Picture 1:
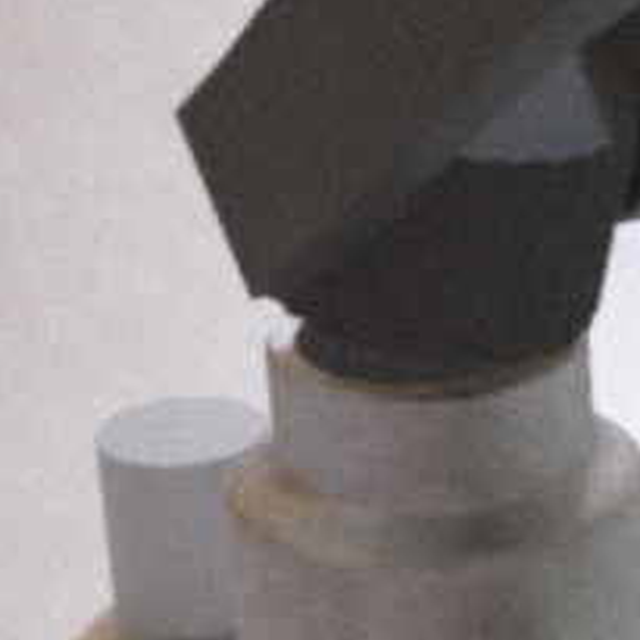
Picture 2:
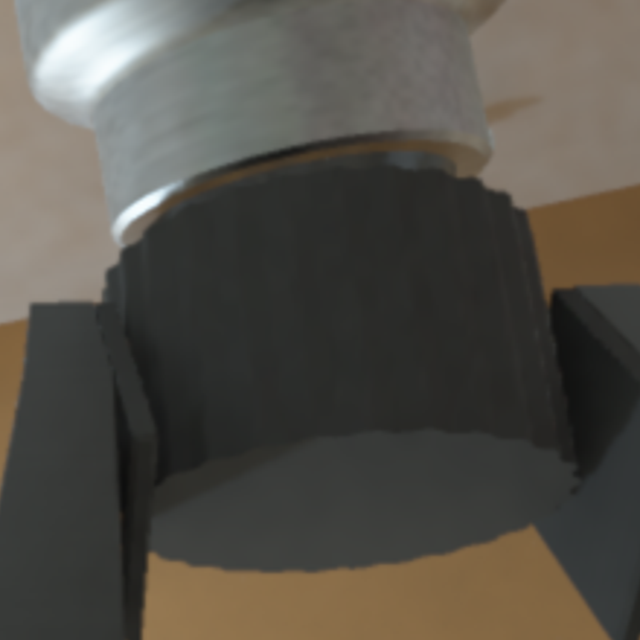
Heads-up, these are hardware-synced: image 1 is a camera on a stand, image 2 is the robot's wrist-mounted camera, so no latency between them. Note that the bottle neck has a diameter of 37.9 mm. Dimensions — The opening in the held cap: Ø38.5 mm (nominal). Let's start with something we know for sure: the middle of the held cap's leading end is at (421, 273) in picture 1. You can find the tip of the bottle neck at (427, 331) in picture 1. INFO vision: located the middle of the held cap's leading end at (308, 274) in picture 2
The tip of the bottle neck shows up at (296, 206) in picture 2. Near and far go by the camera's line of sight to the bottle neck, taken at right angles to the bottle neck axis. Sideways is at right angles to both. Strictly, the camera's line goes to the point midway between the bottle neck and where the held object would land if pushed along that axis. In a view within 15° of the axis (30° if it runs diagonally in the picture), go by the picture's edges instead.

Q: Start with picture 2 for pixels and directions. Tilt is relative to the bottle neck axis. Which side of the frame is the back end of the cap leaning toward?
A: Left

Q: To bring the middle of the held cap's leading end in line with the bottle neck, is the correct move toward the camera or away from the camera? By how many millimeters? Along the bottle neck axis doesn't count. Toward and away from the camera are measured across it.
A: 0 mm

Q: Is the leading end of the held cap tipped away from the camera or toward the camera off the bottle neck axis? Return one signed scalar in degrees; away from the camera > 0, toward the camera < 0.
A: +14

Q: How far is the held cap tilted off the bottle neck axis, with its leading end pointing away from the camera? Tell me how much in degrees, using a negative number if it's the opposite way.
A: +14
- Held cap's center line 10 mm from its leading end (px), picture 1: (435, 198)
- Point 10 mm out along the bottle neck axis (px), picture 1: (421, 252)
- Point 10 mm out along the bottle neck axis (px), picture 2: (313, 298)
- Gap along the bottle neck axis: 7 mm
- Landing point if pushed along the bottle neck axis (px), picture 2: (295, 207)
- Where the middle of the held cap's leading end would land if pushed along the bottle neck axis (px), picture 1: (425, 331)
